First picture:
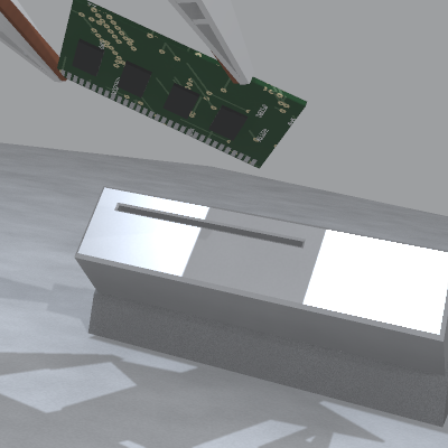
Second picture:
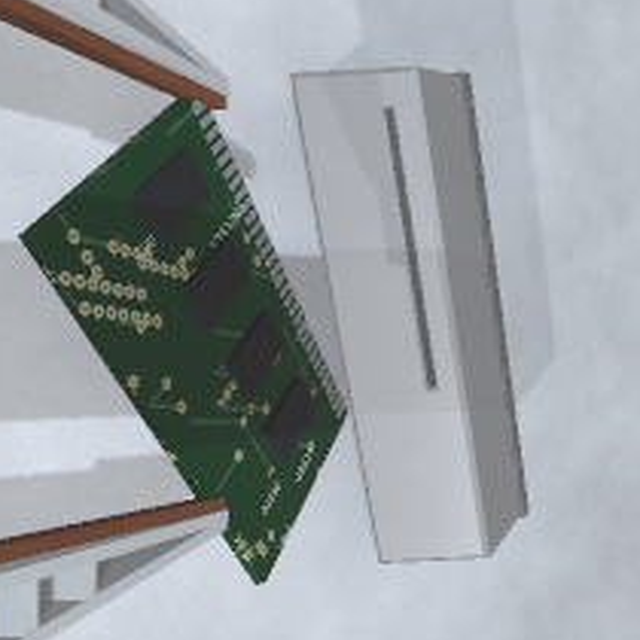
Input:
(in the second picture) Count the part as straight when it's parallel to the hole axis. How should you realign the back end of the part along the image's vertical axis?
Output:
Tilt it up
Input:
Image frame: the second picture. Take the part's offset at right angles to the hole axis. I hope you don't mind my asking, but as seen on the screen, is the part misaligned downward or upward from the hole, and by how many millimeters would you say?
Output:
Upward, 2.5 mm
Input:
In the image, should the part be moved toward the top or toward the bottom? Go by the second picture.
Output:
Bottom
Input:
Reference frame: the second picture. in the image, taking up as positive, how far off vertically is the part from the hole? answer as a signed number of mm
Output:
+2.5 mm
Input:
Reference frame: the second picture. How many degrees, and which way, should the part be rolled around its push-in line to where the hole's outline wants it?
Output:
3° counterclockwise.
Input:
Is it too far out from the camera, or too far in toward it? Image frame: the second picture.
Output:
Too far in toward the camera, 3.2 mm.
